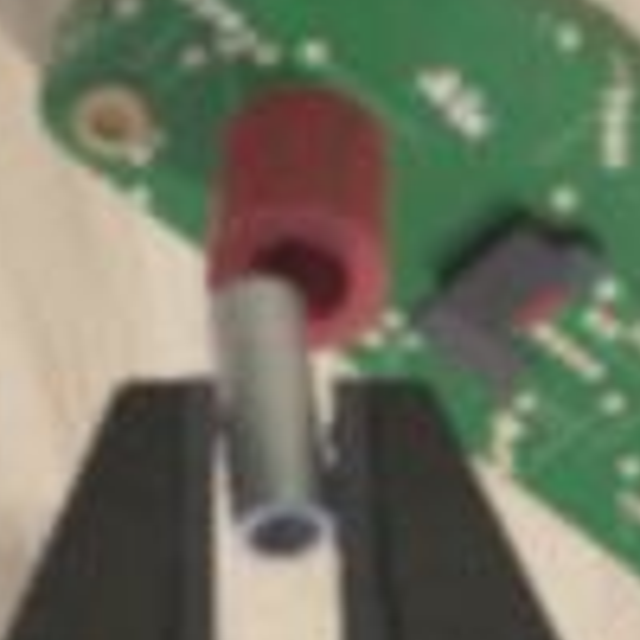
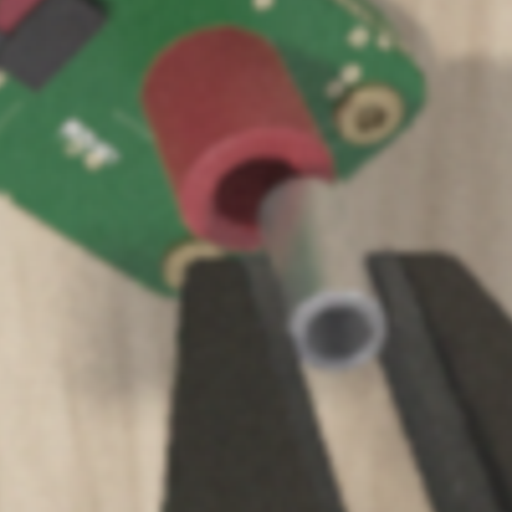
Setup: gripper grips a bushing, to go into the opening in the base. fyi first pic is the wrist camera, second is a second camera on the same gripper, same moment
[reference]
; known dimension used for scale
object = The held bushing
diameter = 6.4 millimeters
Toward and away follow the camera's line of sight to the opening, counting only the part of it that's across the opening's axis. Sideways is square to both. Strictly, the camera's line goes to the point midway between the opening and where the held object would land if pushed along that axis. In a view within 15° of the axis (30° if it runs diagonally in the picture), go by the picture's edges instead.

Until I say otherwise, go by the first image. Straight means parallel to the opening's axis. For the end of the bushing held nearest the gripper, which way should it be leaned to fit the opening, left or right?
left
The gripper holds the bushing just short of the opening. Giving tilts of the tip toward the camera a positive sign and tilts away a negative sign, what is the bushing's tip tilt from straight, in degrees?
+10.6°
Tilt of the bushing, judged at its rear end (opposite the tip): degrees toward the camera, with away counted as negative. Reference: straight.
-10.6°
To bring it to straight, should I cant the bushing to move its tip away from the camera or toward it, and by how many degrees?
Tip away from the camera, 10.6°
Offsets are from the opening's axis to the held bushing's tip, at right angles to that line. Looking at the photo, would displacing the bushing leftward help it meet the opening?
No
